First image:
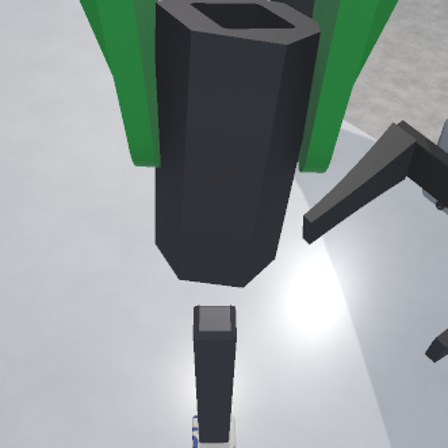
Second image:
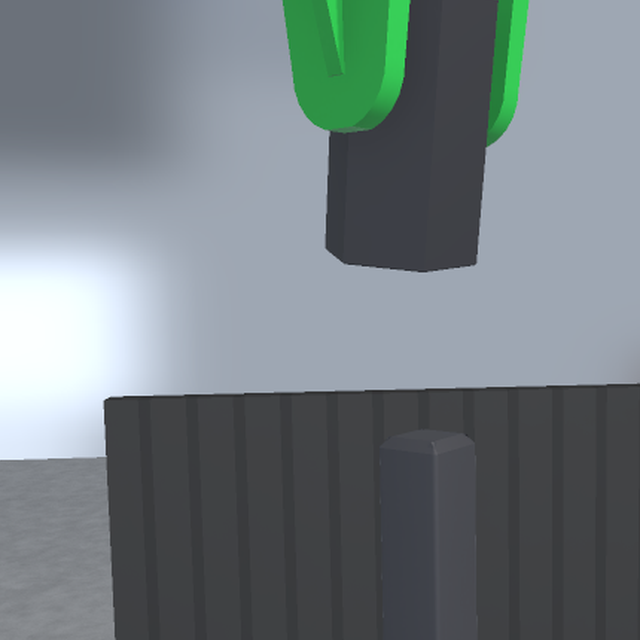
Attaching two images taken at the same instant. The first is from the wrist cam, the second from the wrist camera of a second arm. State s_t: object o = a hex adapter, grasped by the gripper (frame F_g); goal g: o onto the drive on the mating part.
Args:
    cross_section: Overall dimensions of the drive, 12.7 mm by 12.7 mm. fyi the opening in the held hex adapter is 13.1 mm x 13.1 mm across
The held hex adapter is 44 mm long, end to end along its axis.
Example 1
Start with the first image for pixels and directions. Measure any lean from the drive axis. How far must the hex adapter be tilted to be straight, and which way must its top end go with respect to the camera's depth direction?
9.9 degrees, top end toward the camera
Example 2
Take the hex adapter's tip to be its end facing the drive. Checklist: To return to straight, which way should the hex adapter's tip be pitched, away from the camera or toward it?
The tip should be pitched 9.9° away from the camera.
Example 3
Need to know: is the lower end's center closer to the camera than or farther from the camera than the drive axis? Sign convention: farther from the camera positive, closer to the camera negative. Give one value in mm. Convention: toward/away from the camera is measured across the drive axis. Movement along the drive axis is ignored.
-5.7
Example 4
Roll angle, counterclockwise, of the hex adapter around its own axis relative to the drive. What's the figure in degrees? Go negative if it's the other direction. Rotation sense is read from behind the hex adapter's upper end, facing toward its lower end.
+24.8
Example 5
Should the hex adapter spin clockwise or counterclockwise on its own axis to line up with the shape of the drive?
clockwise
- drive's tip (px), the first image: (214, 318)
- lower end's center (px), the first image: (215, 252)
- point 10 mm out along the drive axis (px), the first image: (215, 295)
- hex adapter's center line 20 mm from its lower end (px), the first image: (225, 165)
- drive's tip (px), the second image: (427, 434)
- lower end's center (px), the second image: (399, 257)
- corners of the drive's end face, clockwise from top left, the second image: (385, 436), (421, 428), (468, 433), (434, 442)
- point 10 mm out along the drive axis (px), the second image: (426, 379)
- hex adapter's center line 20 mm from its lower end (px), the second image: (406, 142)
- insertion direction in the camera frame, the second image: [0.01, 0.99, 0.10]
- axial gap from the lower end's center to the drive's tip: 31.4 mm
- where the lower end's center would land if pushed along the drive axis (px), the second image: (402, 431)
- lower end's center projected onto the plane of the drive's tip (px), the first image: (214, 334)
